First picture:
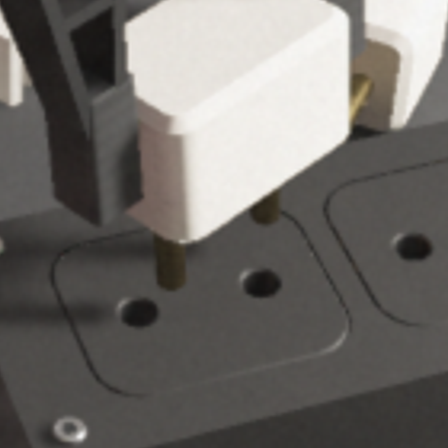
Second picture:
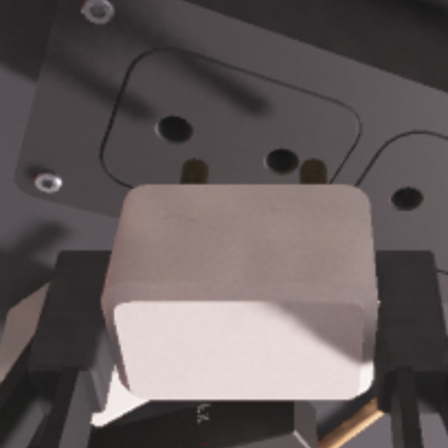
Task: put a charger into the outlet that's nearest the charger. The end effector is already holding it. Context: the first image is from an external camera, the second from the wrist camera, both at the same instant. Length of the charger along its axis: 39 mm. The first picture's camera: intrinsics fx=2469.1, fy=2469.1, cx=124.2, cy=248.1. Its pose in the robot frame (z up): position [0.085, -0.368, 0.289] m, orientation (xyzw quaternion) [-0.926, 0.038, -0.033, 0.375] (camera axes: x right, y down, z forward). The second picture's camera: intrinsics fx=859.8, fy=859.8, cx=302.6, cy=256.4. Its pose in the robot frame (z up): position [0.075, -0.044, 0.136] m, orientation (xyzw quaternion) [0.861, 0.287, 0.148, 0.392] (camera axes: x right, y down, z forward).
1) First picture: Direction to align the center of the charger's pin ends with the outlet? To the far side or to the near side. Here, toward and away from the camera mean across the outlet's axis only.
Near side
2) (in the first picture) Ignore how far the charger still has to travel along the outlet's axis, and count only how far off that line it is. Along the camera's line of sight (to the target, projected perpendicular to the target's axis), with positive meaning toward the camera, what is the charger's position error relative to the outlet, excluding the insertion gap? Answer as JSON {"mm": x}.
{"mm": -3.9}
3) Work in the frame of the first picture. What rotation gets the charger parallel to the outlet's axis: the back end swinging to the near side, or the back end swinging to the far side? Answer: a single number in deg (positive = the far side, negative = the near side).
-3
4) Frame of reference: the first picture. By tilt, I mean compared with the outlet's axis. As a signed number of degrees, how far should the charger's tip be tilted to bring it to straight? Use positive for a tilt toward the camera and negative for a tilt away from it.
-3°
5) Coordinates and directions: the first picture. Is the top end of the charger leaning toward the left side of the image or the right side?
Left side
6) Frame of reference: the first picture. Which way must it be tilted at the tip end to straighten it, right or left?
left
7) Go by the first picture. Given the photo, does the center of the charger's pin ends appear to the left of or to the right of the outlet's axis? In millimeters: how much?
Right, 2.3 mm
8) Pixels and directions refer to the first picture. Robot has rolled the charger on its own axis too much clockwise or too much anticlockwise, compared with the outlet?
anticlockwise
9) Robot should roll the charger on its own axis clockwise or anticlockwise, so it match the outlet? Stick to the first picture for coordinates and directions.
clockwise
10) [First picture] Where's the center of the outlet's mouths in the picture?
(199, 297)
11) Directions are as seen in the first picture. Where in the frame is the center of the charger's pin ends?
(219, 249)
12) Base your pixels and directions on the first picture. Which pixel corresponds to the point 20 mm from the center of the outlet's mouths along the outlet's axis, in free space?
(207, 199)
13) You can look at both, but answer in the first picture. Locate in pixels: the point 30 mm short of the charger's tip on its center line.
(211, 87)
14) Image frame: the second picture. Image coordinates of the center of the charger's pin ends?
(254, 167)
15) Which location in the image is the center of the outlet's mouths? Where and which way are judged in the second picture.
(228, 146)
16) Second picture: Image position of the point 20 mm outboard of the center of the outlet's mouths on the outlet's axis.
(225, 235)
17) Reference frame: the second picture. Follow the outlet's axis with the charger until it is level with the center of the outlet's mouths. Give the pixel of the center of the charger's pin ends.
(254, 141)
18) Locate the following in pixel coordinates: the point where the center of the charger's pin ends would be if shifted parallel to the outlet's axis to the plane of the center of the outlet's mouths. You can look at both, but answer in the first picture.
(216, 279)
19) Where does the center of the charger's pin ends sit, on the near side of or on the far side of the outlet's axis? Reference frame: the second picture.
Near side
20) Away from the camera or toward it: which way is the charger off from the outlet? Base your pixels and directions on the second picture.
toward
